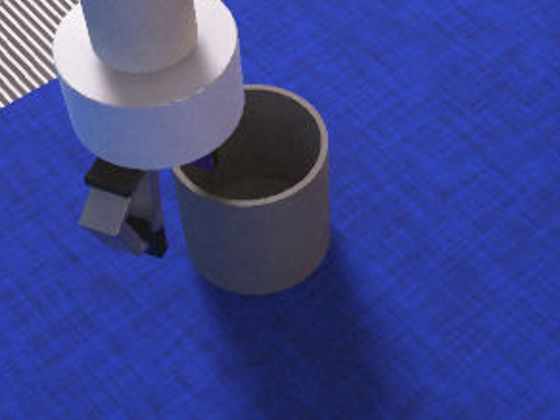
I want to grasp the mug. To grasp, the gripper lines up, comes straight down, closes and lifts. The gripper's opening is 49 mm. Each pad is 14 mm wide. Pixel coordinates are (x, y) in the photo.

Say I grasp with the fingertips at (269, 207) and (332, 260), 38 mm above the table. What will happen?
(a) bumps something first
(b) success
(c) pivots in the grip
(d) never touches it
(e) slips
b
